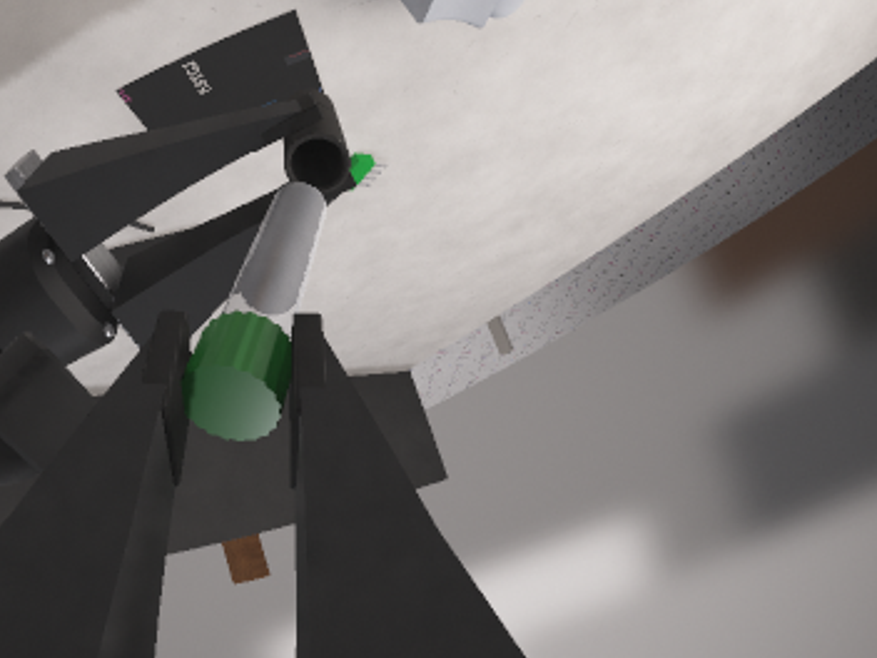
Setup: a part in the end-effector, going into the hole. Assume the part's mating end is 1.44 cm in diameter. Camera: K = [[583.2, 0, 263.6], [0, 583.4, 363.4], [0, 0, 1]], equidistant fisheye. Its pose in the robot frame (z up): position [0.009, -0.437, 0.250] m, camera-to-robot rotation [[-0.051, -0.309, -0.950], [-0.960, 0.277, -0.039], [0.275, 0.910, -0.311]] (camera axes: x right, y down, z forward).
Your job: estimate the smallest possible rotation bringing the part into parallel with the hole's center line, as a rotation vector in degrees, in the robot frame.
[9, 0, -6]

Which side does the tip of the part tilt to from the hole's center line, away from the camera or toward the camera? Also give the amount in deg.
Toward, 0.3°

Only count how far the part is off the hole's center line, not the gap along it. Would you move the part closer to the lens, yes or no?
Yes

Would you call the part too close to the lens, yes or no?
No

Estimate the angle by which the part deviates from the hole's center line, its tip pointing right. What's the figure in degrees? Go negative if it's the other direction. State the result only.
10.8

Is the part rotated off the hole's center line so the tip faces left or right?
Right

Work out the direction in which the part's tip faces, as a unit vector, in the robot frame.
[-0.50, -0.41, -0.77]

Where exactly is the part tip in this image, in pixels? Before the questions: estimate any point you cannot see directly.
[300, 205]

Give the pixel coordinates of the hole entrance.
[317, 164]

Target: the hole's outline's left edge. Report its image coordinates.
[290, 167]

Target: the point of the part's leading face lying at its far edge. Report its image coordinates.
[302, 226]

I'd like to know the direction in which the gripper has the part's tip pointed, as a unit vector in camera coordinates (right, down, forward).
[0.21, -0.66, 0.72]

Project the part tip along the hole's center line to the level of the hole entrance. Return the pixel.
[297, 170]

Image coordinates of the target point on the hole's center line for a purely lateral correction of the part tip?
[322, 197]

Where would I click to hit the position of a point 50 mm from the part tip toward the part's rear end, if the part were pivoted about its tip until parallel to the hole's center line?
[307, 313]
